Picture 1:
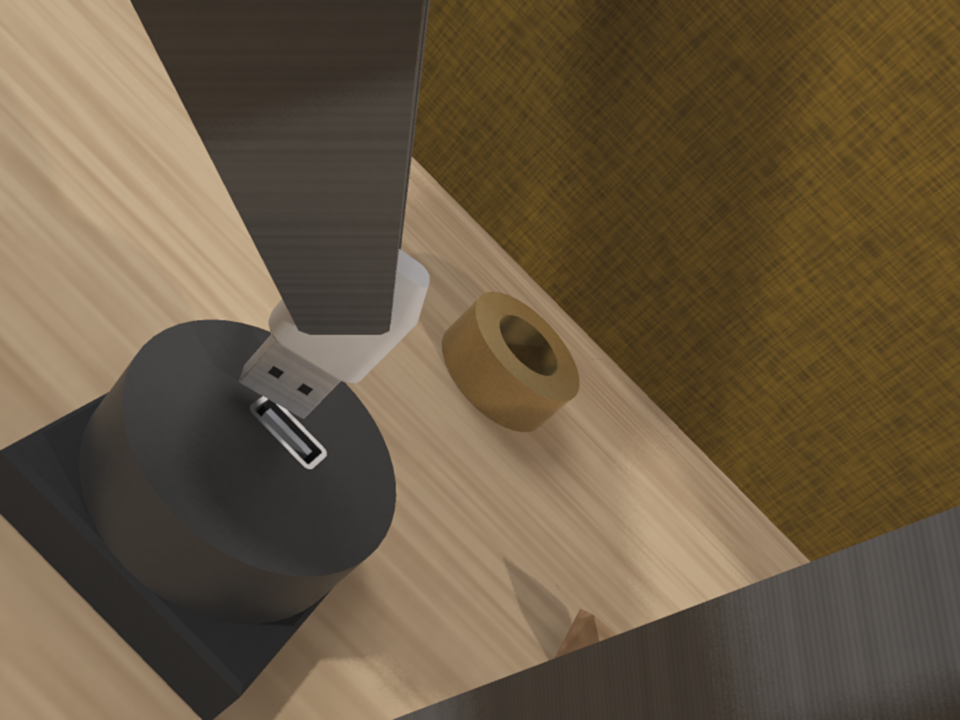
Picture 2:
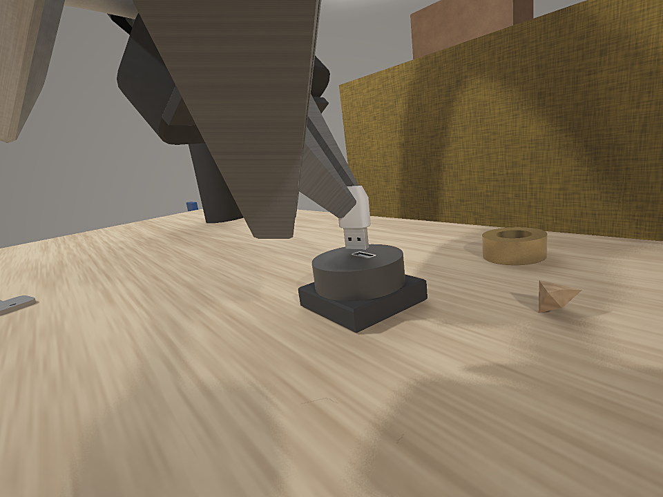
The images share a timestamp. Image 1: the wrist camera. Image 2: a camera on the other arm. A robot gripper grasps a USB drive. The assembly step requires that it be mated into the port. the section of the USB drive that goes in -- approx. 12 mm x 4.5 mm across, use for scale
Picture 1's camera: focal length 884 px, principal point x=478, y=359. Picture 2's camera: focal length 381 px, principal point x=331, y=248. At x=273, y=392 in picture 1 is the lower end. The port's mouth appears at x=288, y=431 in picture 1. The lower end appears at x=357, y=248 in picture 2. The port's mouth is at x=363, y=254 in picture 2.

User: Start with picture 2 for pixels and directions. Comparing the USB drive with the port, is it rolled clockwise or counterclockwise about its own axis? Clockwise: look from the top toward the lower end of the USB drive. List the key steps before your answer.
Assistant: Across its lower end, its midline runs from x=347, y=248 to x=367, y=248
Matched to the port, that would run from x=350, y=246 to x=364, y=250
So it's rolled about 25° counterclockwise
Final answer: counterclockwise
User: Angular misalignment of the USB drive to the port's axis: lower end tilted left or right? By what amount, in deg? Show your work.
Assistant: Lower end at x=357, y=248
30 mm back along its center line: x=351, y=192
If it were straight, that would be at x=350, y=192
The difference has a component of 0.5 px right
At about 1.95 px/mm, that's 0.5 / 1.95 = 0.3 mm
Its top leans asin(0.3 / 30) = 1° that way, so its lower end points left
Final answer: left, 1°
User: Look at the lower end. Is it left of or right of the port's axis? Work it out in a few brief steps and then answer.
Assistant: Lower end at x=357, y=248, port at x=363, y=254
Gap along the axis ≈ 2.4 mm
Pushed straight in, it lands at x=357, y=252
Its miss has a component of 5.4 px left
Scale that way ≈ 1.9 px/mm
Offset = 5.4 / 1.9 = 2.8 mm
Final answer: left
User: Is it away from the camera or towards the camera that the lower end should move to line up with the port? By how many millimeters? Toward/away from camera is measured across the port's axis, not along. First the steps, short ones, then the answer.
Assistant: Picture 2: lower end at x=357, y=248, port at x=363, y=254
Picture 1: lower end at x=273, y=392, port at x=288, y=431
Let g be the gap along the axis, d the offset away from picture 2's camera, and s the offset to the right in picture 2
s ≈ -2.8 mm
In picture 2 it looks 3.8 mm out along the axis: 0.96 g + 0.28 d = 3.8
In picture 1 it looks -5.9 mm across the axis (right is positive): -0.72 d + 0.7 s = -5.9
Solving: g = 2.4 mm, d = 5.5 mm
Final answer: towards, 5.5 mm
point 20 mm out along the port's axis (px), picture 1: x=359, y=355
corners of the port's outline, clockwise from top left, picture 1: x=253, y=409, x=270, y=397, x=322, y=452, x=307, y=465
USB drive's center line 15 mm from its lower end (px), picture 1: x=326, y=335
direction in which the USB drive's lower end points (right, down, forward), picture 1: [-0.64, 0.59, 0.49]
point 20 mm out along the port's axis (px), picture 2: x=359, y=217
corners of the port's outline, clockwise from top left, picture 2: x=352, y=254, x=359, y=252, x=374, y=255, x=367, y=257
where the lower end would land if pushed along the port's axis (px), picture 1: x=266, y=401
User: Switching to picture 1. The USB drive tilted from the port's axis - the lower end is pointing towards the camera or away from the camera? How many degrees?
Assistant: 0°
